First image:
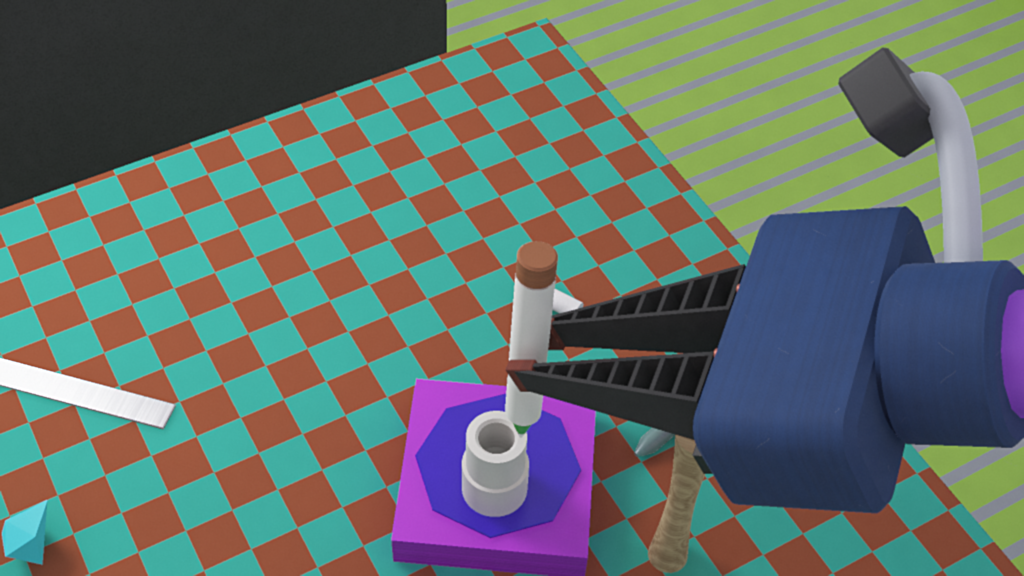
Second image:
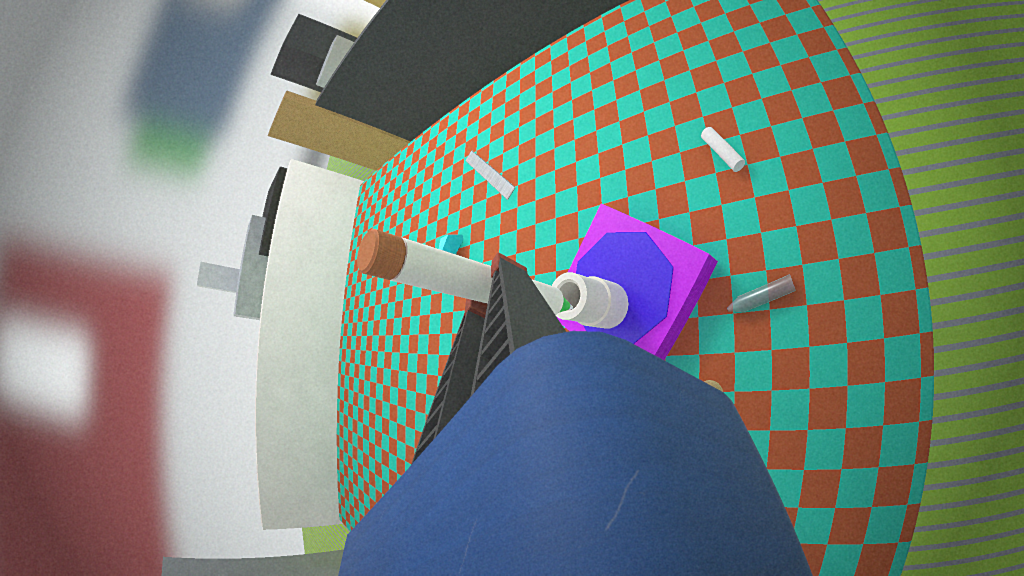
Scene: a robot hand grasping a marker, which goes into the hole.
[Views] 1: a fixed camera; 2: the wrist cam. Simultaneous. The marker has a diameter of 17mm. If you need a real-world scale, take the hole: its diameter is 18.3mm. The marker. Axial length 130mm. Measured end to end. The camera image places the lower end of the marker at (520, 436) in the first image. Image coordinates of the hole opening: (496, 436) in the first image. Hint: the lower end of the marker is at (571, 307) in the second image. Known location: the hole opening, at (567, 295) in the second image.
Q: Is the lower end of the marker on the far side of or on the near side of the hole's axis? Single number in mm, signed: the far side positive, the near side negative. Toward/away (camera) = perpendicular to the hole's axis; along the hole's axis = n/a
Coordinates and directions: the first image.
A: -3.2

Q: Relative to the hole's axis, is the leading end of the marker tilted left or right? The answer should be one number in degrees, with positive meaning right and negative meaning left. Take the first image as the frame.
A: -1

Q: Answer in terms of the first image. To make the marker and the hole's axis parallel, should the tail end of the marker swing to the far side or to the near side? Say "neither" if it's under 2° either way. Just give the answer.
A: near side
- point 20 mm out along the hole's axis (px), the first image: (497, 414)
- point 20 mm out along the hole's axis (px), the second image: (546, 291)
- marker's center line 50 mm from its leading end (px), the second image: (515, 292)
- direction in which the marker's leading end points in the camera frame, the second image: [0.69, 0.21, 0.69]
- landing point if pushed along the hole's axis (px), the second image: (578, 308)
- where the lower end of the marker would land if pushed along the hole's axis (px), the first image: (520, 443)

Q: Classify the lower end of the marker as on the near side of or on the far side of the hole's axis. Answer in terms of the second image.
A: near side

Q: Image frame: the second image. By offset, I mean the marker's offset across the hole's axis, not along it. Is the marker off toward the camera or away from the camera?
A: toward the camera

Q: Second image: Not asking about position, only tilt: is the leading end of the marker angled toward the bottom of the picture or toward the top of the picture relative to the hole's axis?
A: down

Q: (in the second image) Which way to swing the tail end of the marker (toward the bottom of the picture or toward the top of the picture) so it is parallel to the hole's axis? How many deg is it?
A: down, 3°
